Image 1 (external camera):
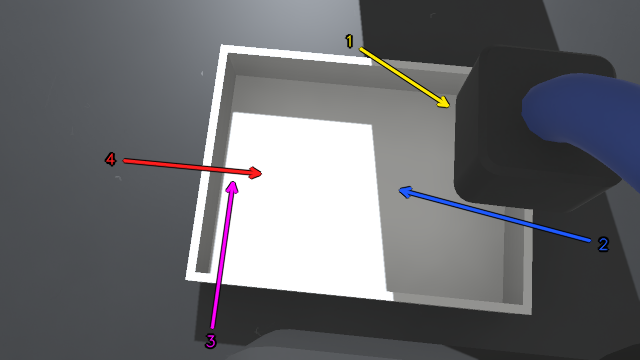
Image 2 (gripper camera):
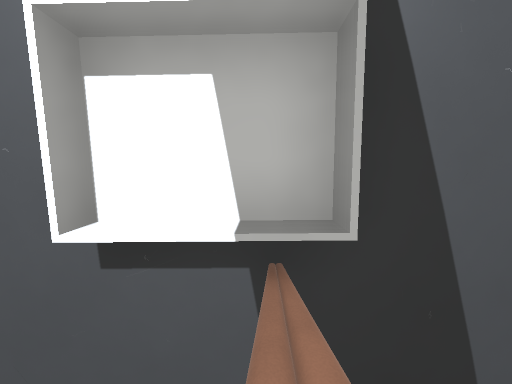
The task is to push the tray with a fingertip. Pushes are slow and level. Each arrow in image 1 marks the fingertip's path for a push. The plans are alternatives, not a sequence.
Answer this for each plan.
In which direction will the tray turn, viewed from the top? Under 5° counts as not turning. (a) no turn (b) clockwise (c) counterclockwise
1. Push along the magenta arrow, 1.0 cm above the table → b
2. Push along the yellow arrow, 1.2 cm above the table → b
